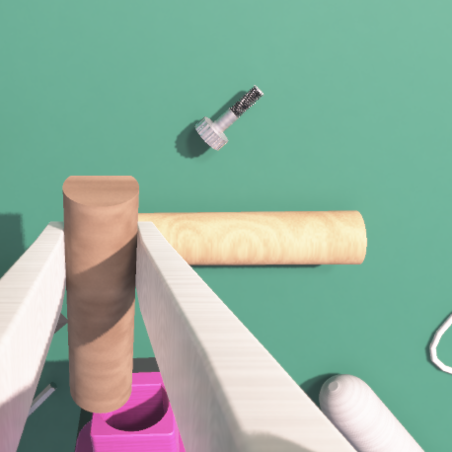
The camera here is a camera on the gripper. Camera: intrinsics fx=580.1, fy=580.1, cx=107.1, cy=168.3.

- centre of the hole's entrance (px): [133, 401]
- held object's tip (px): [100, 387]
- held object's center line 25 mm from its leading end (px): [100, 329]
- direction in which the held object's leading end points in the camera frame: [-0.01, 0.88, 0.48]
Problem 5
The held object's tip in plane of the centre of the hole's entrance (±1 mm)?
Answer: no
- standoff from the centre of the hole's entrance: 0.56 cm
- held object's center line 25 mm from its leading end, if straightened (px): [90, 325]
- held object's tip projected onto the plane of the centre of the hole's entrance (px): [103, 399]
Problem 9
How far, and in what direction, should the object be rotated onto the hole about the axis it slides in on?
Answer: 5 degrees clockwise
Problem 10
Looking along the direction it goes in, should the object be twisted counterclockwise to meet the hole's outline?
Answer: No.
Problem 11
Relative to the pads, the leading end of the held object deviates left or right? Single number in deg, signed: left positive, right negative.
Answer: 0
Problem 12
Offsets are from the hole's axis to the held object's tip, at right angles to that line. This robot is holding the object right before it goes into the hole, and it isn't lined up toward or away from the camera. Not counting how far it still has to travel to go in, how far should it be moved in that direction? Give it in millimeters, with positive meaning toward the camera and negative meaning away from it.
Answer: +3.1 mm
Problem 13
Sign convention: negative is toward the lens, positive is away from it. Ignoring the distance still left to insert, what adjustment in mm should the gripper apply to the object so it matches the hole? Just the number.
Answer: -3.1
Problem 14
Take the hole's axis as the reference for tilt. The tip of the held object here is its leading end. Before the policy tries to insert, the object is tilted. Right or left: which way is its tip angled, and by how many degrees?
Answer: Left, 7 degrees
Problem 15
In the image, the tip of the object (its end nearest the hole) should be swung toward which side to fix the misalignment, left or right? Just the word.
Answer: right
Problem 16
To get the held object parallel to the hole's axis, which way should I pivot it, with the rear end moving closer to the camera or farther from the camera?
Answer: farther
